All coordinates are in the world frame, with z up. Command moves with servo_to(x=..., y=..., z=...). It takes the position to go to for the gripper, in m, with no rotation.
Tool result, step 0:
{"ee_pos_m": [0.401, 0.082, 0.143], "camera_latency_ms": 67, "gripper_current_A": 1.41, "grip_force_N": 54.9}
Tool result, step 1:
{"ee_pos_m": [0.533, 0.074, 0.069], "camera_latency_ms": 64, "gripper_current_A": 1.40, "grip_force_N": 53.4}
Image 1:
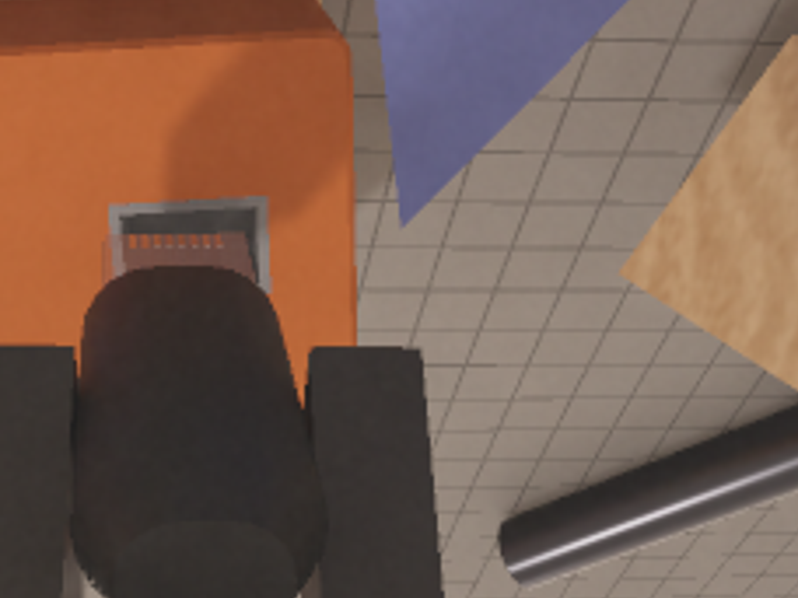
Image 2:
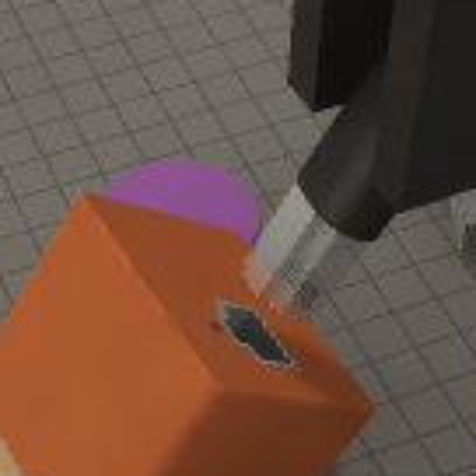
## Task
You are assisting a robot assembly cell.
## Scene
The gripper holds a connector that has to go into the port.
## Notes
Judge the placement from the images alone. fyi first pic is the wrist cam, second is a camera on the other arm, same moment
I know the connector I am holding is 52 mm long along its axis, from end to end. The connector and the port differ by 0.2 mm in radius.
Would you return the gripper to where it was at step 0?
servo_to(x=0.401, y=0.082, z=0.143)

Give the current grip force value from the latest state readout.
53.4 N
